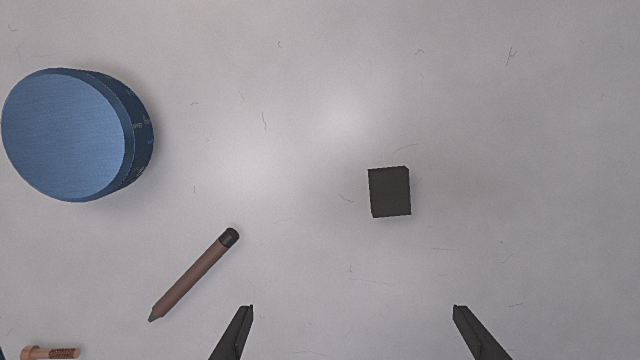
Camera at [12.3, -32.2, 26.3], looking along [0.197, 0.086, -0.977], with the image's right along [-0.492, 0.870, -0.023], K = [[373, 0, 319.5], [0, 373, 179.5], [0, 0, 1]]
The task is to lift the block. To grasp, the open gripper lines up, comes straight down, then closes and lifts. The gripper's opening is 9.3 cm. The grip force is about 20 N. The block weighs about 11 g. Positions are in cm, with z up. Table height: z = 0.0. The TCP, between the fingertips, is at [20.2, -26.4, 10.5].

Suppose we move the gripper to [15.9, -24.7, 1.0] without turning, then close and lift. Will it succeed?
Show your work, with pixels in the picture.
Open fingertips: [329, 199] and [463, 198]
Their height above the table: 1.0 cm
Way in: clear.
The fingers overlap it by 0.4 cm from their tips.
Width at the pads: 2.7 cm
Once gripped, the pads press on it about 5° from head-on.
Weight: about 11 g
Center of mass: [389, 191], 0.4 cm horizontally from the middle of where it's gripped
The pads can hold that.
Answer: Yes

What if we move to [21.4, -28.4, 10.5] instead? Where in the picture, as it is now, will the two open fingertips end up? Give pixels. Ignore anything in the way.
[205, 312] and [403, 312]

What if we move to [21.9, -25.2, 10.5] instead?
[258, 351] and [453, 351]
